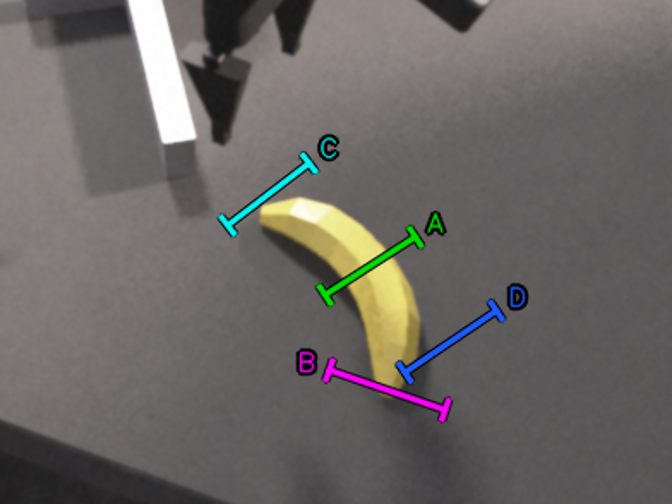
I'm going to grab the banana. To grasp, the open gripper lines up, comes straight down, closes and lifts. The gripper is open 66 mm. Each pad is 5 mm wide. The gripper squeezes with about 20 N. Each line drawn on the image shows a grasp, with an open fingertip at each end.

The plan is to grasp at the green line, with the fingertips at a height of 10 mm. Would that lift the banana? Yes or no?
Yes
